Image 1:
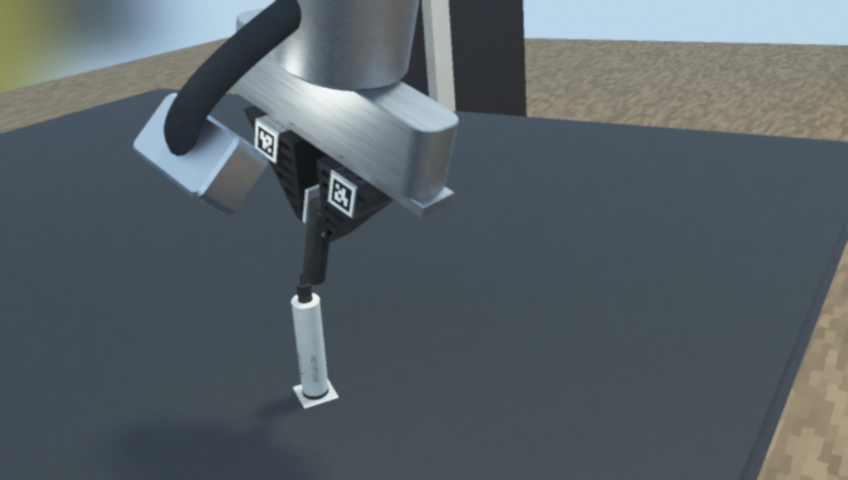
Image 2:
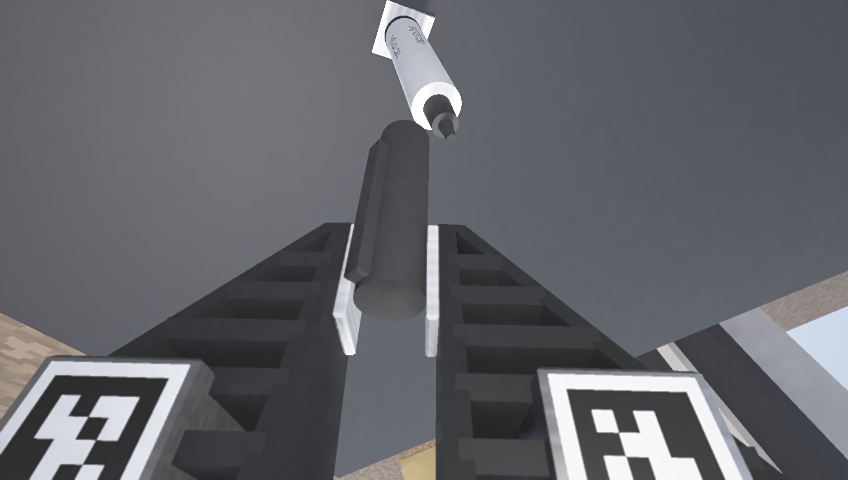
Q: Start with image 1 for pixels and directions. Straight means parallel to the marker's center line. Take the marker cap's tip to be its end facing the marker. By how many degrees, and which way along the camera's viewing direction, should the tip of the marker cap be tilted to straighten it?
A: 9° toward the camera
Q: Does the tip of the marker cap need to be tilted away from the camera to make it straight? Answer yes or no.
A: no
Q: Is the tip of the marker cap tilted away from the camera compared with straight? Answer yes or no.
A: yes
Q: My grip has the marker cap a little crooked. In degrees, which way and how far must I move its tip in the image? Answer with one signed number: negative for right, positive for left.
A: -9°
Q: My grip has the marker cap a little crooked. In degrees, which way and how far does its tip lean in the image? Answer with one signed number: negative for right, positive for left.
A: 9°
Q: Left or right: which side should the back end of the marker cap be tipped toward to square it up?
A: Left
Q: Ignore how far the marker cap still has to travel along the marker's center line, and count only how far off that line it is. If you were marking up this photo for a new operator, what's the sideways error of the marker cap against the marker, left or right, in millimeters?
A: Right, 5.6 mm
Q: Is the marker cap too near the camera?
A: Yes
